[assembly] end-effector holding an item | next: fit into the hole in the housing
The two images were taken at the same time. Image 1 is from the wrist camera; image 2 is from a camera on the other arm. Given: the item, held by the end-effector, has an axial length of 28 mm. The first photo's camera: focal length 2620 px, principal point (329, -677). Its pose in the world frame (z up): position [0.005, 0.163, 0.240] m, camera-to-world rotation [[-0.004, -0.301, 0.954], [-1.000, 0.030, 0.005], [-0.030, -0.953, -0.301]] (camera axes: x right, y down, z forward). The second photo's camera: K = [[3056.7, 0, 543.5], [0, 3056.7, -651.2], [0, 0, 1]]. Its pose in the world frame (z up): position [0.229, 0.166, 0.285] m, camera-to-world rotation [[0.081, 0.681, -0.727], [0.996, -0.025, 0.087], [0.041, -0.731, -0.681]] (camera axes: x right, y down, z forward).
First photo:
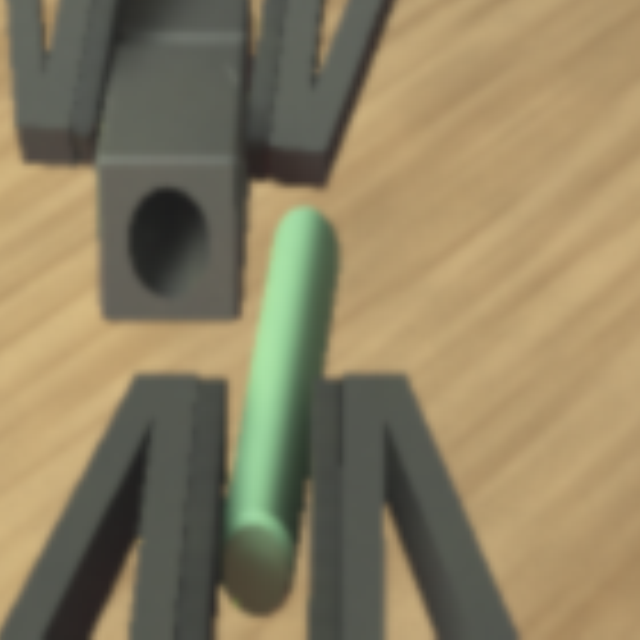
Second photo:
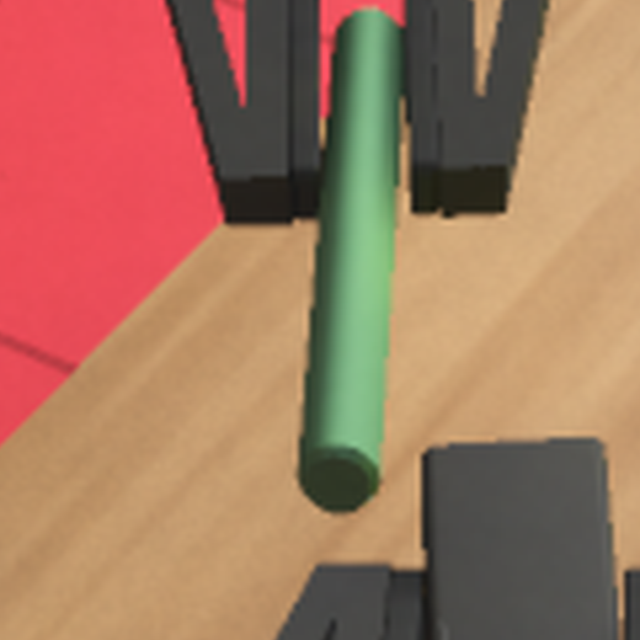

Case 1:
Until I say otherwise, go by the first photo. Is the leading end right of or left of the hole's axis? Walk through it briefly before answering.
Leading end at (308, 250), hole at (168, 242)
Gap along the axis ≈ 0.6 mm
Pushed straight in, it lands at (308, 244)
Its miss has a component of 139.2 px right
Scale that way ≈ 15.16 px/mm
Offset = 139.2 / 15.16 = 9.2 mm
Answer: Right
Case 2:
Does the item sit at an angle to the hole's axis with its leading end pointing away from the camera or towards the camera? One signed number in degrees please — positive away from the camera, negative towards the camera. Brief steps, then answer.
Leading end at (308, 250)
20 mm back along its center line: (272, 467)
If it were straight, that would be at (302, 451)
The difference has a component of 19.3 px away from the camera
At about 14.8 px/mm, that's 19.3 / 14.8 = 1.3 mm
Its rear end leans asin(1.3 / 20) = 4° that way, so its leading end points towards the camera
Answer: -4
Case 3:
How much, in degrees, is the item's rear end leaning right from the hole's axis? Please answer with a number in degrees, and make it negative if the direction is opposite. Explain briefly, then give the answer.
Leading end at (308, 250)
20 mm back along its center line: (272, 467)
If it were straight, that would be at (302, 451)
The difference has a component of 28.5 px left
At about 17.12 px/mm, that's 28.5 / 17.12 = 1.7 mm
Its rear end leans asin(1.7 / 20) = 5° that way, so its leading end points right
Answer: -5
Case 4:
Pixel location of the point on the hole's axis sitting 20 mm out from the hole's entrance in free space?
(145, 441)
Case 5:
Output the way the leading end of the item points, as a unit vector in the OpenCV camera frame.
[0.10, -0.30, 0.95]
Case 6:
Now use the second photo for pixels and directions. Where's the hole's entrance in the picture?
(511, 487)
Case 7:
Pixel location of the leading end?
(337, 486)
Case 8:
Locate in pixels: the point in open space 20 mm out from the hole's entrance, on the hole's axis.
(490, 147)
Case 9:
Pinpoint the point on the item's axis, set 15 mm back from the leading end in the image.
(356, 233)
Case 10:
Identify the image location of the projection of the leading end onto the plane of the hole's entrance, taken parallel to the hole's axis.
(338, 498)
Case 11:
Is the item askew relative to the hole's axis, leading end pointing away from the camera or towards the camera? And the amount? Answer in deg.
3° towards
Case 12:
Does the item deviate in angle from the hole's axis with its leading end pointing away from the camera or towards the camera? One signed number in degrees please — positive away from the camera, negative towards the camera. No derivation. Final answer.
-3
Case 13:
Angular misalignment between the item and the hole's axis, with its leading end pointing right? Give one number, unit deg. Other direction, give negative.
-5
